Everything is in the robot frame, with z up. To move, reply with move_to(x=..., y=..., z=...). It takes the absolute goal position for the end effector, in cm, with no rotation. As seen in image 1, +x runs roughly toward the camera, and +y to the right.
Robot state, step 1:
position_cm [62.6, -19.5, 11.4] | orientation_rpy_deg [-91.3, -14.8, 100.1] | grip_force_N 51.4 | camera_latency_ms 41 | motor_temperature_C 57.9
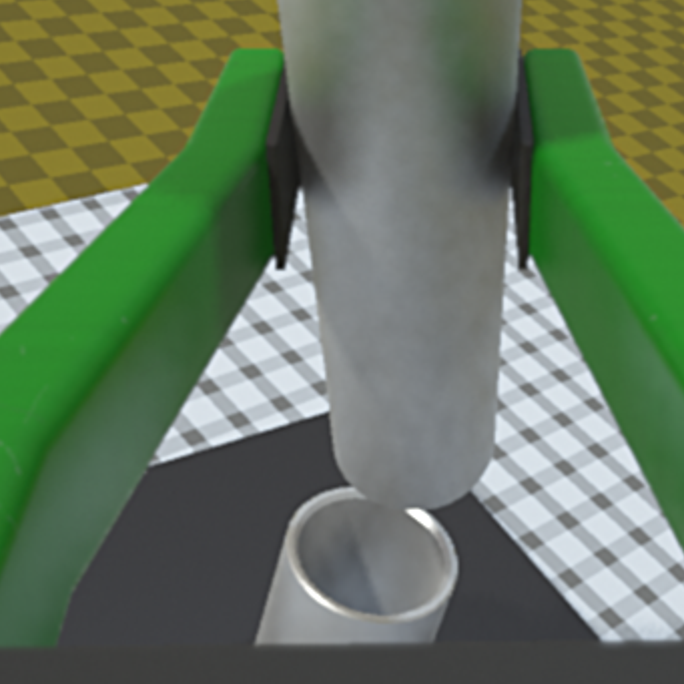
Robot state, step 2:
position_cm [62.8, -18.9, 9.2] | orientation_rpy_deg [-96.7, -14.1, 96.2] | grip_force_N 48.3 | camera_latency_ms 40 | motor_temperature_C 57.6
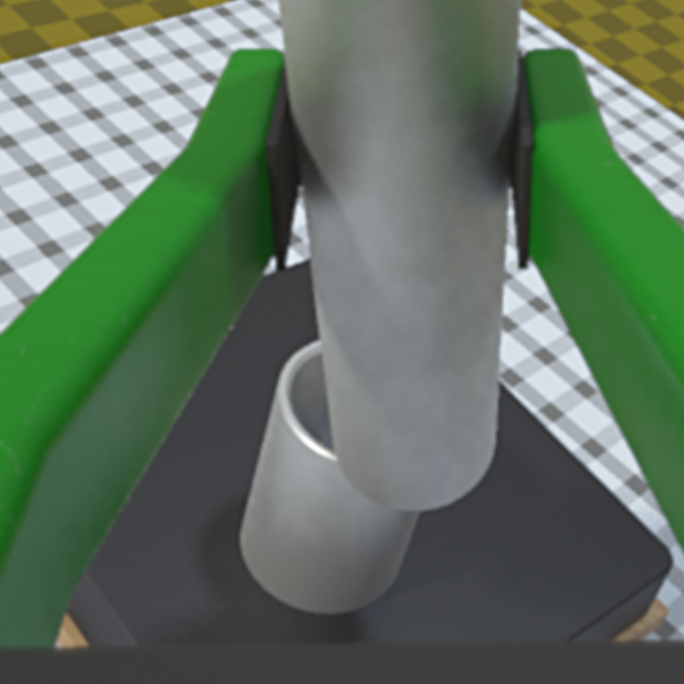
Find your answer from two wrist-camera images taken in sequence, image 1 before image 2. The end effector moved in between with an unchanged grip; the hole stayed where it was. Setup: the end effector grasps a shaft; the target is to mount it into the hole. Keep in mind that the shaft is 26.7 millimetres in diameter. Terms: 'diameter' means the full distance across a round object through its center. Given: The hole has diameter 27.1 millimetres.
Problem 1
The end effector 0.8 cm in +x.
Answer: move_to(x=63.6, y=-18.9, z=9.2)
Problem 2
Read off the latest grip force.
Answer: 48.3 N
